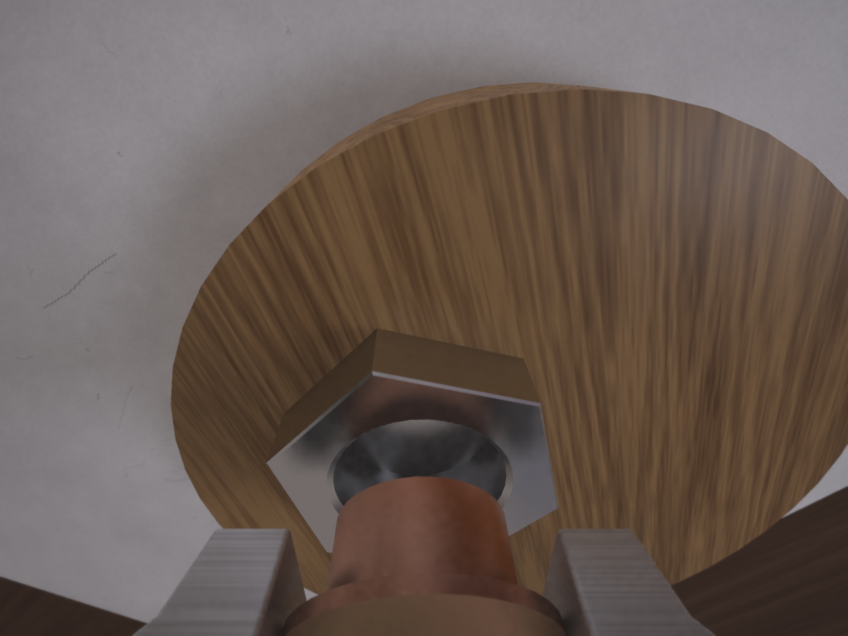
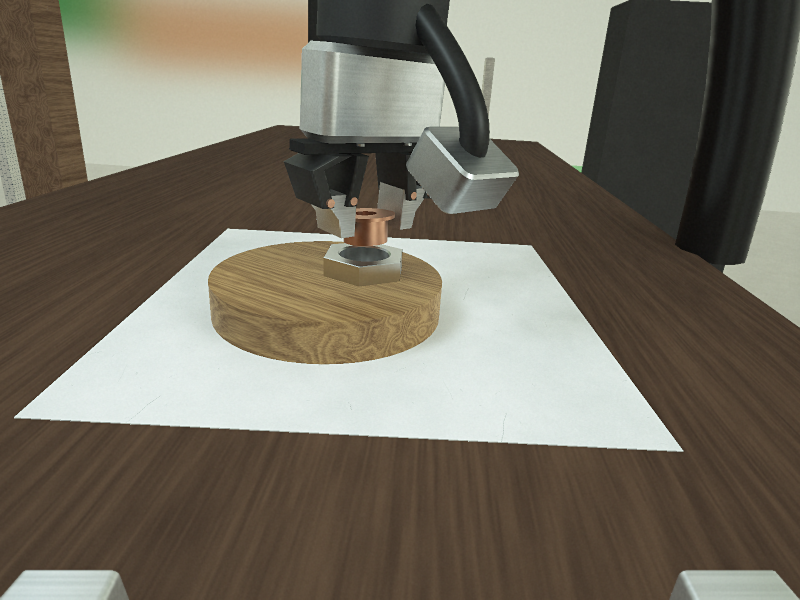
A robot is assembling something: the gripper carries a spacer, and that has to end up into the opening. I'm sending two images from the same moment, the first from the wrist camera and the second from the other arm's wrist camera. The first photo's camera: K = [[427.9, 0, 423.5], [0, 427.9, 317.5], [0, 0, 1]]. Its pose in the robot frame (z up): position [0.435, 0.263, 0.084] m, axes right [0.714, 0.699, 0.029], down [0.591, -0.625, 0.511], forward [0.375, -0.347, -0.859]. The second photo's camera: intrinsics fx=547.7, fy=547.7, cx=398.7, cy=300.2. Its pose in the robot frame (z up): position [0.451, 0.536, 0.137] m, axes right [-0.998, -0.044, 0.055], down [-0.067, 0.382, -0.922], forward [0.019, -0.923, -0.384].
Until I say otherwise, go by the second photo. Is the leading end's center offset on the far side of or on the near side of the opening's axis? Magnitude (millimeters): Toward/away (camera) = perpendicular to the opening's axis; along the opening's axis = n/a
near side, 0.5 mm
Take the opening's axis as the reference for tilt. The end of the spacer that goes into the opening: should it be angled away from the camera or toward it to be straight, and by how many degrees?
Away from the camera, 4°
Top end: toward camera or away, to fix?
toward
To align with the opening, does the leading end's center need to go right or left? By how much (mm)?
left, 0.4 mm
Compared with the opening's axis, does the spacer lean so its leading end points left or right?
right
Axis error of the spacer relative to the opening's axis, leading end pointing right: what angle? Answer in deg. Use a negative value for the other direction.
+3
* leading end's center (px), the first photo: [421, 527]
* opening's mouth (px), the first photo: [420, 488]
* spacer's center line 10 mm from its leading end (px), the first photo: [422, 597]
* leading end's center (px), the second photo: [365, 240]
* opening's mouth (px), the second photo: [364, 252]
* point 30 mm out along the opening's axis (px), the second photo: [366, 204]
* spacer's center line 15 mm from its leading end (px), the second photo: [365, 216]
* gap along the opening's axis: 7.7 mm
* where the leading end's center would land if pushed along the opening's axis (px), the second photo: [365, 253]
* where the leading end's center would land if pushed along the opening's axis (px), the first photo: [420, 485]
